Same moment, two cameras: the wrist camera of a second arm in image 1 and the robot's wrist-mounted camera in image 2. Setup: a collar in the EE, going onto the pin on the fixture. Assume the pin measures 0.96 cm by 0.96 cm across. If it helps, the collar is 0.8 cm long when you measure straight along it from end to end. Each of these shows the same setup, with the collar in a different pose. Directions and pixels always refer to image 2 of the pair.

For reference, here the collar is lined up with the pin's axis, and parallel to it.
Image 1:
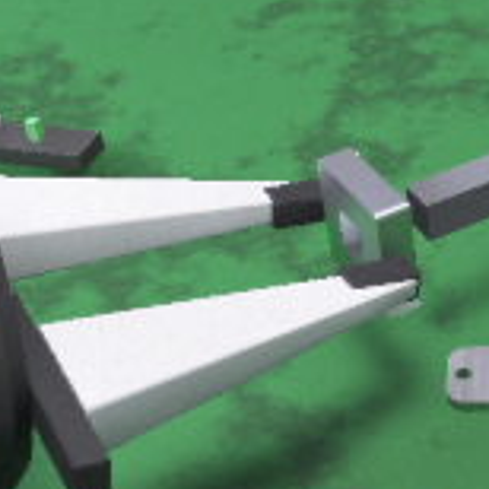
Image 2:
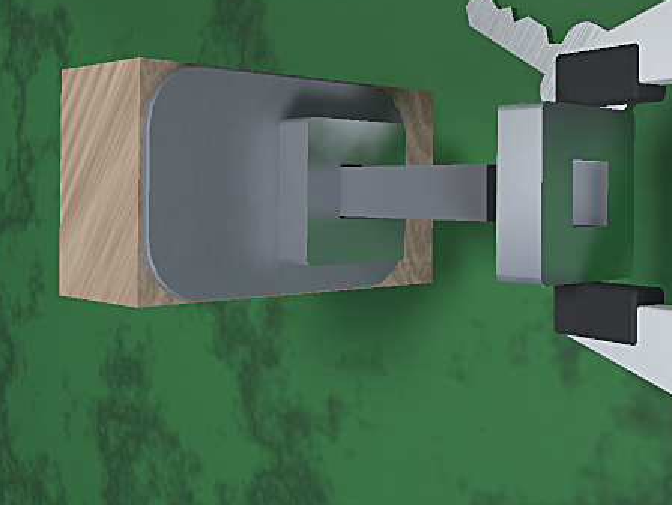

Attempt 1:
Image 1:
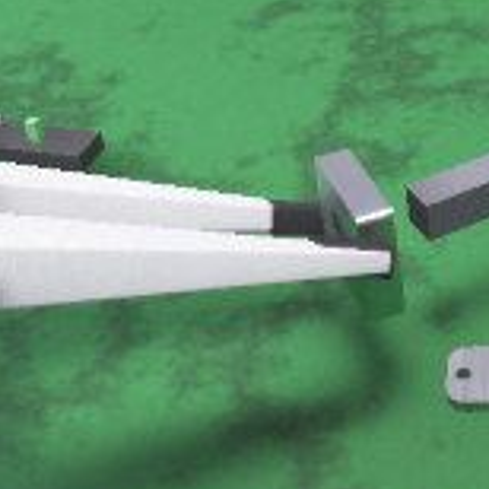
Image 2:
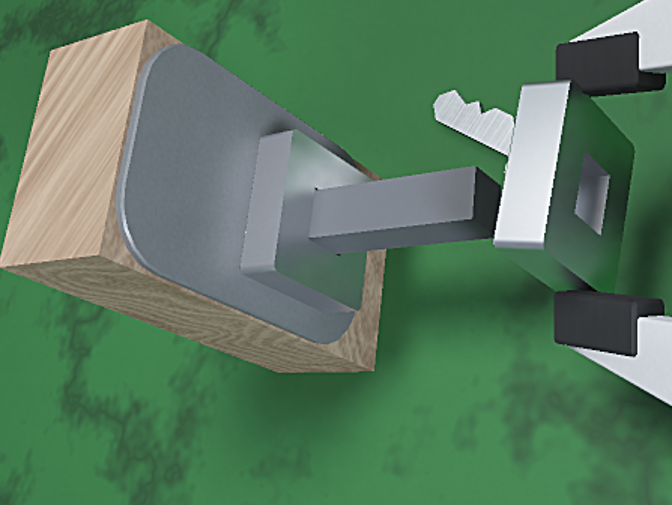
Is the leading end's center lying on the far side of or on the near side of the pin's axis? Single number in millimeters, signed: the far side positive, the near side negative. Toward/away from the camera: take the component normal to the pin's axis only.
0.0

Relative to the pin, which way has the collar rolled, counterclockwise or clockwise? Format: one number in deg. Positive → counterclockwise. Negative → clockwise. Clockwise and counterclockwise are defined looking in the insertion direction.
0

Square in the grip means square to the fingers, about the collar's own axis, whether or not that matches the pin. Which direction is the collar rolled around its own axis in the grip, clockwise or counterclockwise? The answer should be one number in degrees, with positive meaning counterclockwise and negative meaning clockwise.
-21

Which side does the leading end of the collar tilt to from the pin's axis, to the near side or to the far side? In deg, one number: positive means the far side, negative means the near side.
3

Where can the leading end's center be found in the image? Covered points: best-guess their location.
(544, 193)

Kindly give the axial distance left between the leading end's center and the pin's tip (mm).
10.4 mm

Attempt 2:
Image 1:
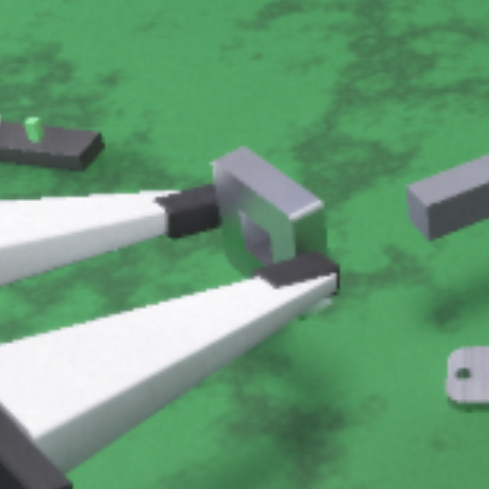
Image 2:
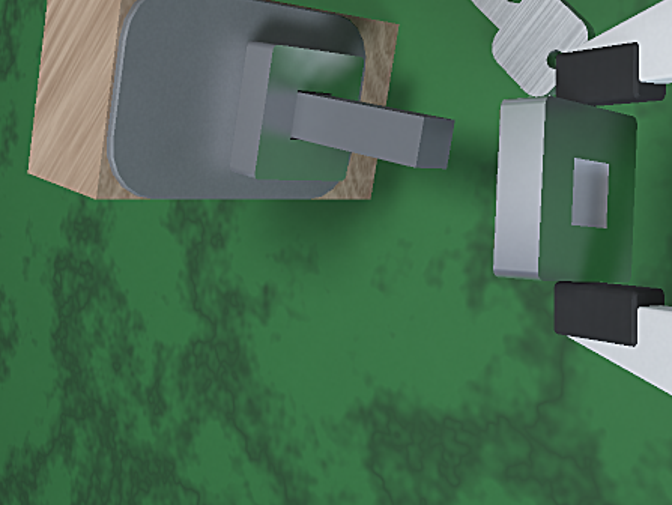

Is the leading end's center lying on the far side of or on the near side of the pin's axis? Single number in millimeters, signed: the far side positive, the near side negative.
-6.7

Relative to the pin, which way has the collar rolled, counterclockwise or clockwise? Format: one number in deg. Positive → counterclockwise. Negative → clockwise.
-4

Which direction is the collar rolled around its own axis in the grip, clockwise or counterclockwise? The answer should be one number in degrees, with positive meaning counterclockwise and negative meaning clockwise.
-4

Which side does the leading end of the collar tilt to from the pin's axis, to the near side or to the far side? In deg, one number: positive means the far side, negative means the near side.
3

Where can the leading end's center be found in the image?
(545, 193)

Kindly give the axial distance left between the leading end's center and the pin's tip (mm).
29.2 mm

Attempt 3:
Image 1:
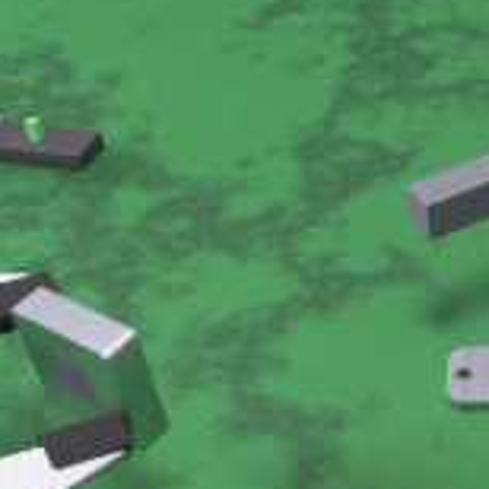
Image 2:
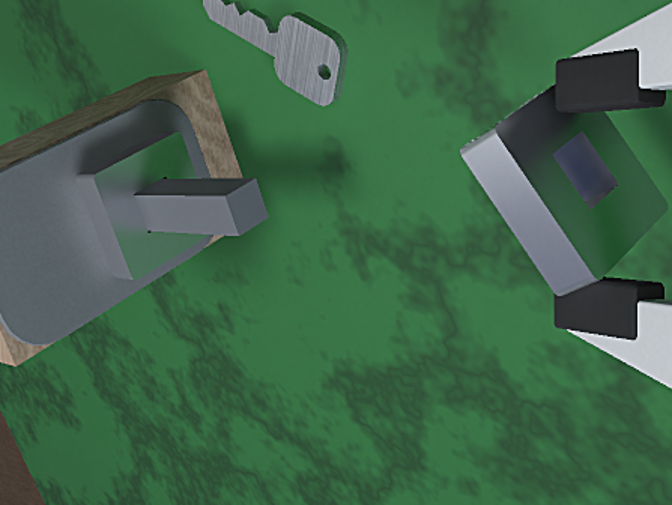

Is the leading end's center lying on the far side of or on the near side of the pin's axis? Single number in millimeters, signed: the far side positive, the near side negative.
0.7

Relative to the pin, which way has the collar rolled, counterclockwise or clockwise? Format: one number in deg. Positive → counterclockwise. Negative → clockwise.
-1

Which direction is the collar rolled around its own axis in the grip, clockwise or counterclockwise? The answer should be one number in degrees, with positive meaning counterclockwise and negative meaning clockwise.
26

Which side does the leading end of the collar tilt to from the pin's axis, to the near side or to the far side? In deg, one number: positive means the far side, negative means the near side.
8

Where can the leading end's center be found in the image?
(548, 189)

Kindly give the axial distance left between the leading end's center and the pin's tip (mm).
75.1 mm

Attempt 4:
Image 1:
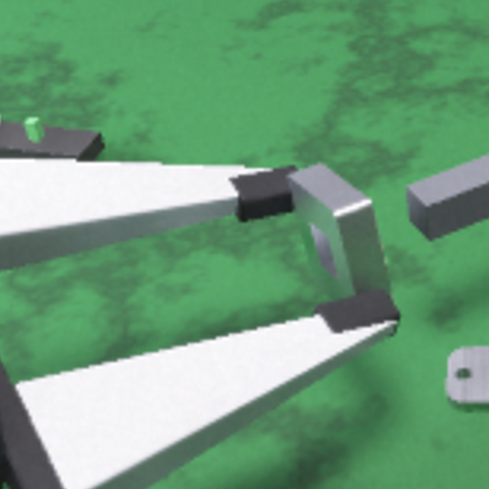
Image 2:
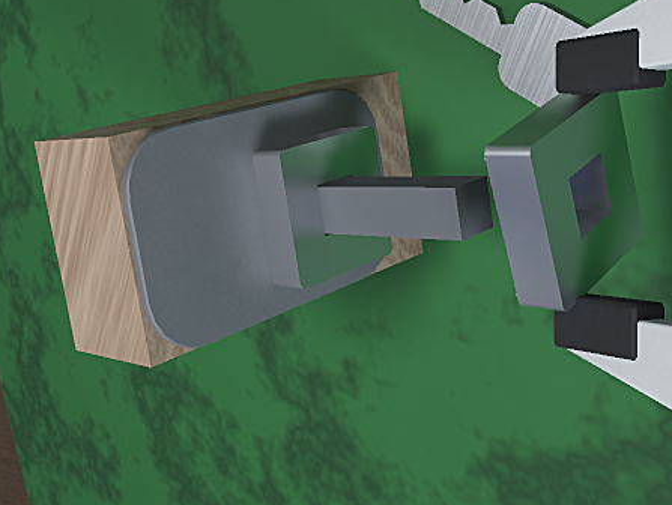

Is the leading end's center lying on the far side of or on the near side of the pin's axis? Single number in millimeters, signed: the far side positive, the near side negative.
-3.0

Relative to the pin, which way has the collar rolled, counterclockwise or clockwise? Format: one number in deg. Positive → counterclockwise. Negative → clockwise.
11

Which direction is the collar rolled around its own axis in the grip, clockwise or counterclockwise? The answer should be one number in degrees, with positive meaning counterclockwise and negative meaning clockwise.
25

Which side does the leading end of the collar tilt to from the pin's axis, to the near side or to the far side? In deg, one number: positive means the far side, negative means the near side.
-1

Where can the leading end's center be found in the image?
(545, 193)

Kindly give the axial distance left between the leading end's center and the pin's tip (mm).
16.4 mm

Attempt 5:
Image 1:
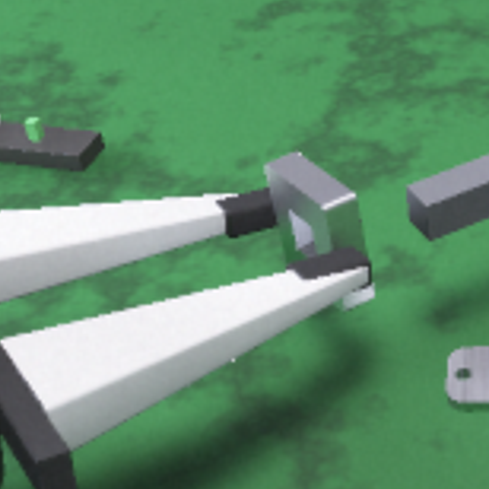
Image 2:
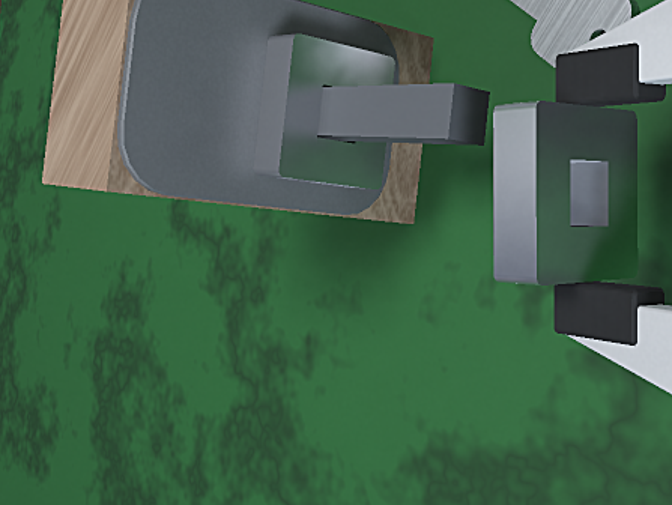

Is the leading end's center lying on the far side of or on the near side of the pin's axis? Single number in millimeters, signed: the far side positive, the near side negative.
2.6

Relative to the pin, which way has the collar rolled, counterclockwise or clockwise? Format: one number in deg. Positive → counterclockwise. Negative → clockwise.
5

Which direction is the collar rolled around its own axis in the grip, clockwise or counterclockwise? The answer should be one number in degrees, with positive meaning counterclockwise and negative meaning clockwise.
0

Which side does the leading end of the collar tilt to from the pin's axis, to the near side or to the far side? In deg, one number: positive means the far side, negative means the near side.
-1

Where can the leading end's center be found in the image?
(545, 193)

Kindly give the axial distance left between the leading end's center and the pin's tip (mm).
14.8 mm
